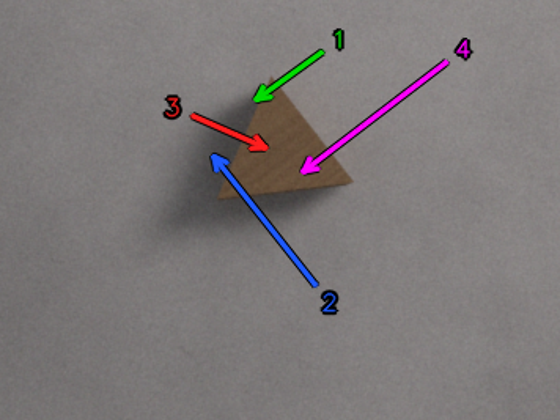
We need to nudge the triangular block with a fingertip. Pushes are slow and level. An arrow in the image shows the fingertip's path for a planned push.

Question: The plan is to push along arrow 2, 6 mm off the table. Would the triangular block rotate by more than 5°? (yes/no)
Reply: yes
